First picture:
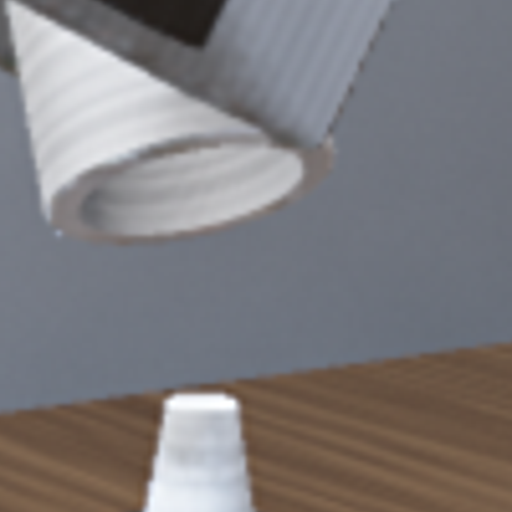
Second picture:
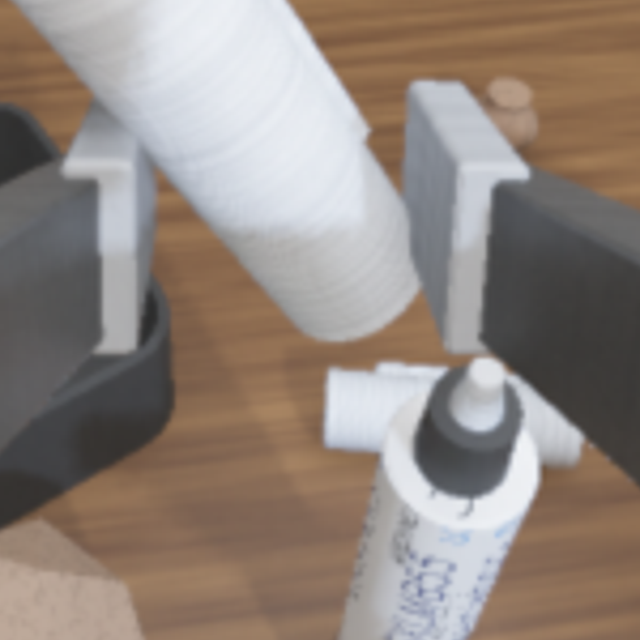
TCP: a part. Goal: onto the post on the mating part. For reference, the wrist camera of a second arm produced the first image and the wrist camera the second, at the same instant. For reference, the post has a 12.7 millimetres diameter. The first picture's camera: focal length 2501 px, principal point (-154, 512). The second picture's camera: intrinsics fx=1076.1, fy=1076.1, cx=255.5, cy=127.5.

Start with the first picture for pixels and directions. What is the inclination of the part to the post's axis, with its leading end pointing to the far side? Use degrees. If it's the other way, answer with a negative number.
-28.0
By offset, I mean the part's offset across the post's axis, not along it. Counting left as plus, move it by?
-0.9 mm
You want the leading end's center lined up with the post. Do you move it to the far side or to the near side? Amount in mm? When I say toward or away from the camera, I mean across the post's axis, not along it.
near side, 17.0 mm
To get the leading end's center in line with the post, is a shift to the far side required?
no
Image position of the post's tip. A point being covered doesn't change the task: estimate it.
(201, 403)
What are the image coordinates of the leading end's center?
(190, 192)
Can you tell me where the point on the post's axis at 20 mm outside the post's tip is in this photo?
(208, 38)
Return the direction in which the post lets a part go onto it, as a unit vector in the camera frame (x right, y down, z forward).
[0.02, 0.96, 0.26]
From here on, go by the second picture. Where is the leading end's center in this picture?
(354, 272)
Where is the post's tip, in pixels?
(487, 372)
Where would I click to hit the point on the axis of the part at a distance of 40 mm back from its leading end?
(167, 27)
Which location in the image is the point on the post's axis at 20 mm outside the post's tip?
(522, 266)
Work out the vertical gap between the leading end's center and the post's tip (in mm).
9.3 mm
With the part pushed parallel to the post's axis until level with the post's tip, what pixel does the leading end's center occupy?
(347, 320)
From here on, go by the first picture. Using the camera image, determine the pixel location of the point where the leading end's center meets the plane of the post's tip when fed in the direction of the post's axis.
(187, 341)
